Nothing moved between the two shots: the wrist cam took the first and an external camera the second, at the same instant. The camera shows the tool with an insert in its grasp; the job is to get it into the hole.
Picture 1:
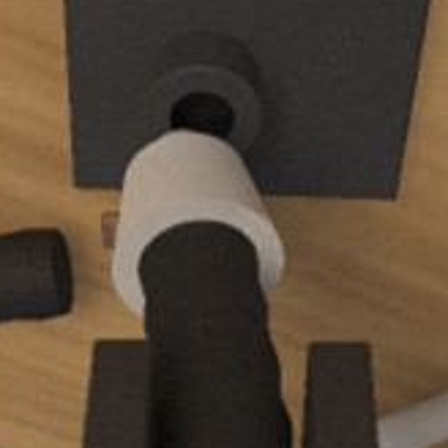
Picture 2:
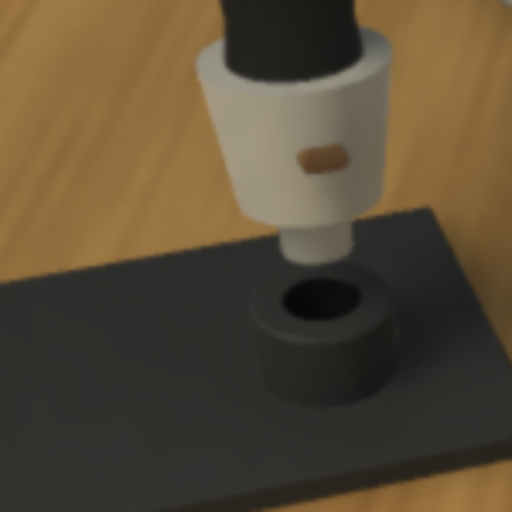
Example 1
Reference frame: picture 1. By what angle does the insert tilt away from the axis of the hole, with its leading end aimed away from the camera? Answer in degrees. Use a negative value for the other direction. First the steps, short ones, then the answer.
If it were straight, the insert would be seen about 37° from end-on
It's seen about 37° from end-on
Its rear end leans 37 - 37 = 0°
So: 0
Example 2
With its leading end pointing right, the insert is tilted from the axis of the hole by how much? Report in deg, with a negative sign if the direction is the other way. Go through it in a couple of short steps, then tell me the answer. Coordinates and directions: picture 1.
Leading end at [180, 153]
30 mm back along its center line: [211, 352]
If it were straight, that would be at [169, 351]
The difference has a component of 42.1 px right
At about 10.88 px/mm, that's 42.1 / 10.88 = 3.9 mm
Its rear end leans asin(3.9 / 30) = 7° that way, so its leading end points left
So: -7
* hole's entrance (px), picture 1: [202, 119]
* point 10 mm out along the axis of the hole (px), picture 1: [199, 175]
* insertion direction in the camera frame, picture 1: [0.03, -0.73, 0.68]
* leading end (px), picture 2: [317, 249]
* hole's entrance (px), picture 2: [321, 298]
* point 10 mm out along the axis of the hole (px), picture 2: [312, 205]
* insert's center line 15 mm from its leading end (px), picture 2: [298, 92]
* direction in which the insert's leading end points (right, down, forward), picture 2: [0.03, 0.83, 0.56]
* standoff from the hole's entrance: 6.8 mm
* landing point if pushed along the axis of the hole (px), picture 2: [323, 311]
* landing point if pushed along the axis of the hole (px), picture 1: [182, 116]
